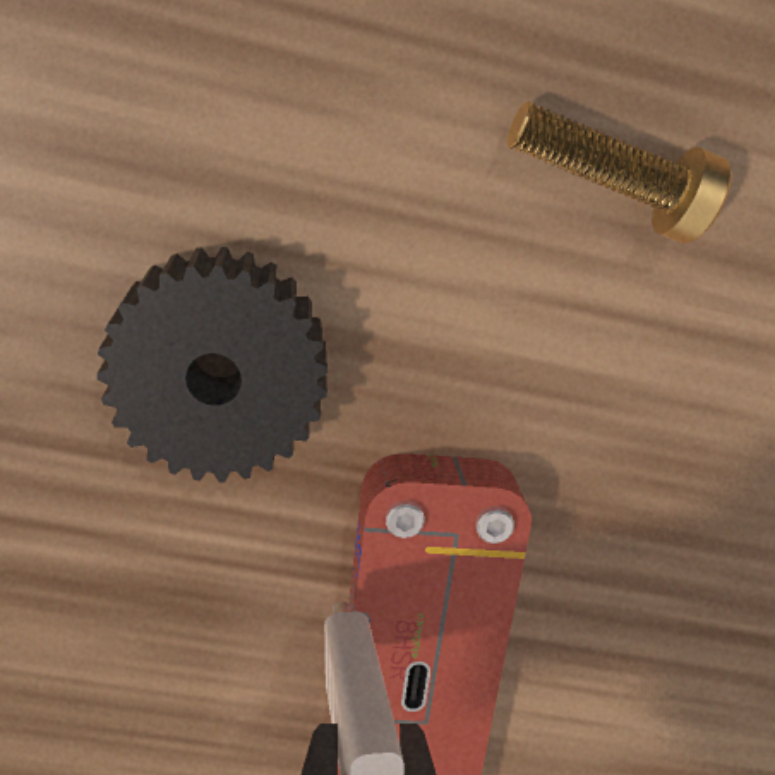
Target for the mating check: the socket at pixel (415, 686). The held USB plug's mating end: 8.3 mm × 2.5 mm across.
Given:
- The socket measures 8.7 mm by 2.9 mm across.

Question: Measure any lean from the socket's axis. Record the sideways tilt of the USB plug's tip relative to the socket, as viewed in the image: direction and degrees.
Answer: Left, 4°
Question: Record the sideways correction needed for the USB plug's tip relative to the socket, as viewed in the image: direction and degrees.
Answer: Right, 4°
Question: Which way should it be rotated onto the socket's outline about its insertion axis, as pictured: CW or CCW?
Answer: CW
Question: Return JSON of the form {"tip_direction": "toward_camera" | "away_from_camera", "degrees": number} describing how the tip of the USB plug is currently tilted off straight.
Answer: {"tip_direction": "away_from_camera", "degrees": 3}
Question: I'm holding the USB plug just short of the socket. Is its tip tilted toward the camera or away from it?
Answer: Away from the camera.
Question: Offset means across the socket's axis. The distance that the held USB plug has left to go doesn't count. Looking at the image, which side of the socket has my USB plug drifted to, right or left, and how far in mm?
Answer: Left, 10.1 mm
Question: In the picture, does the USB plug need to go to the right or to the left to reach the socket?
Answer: It needs to go to the right.
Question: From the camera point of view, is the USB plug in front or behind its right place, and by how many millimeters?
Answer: In front, 14.8 mm
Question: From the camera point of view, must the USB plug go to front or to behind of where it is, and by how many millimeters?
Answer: To behind, 14.8 mm
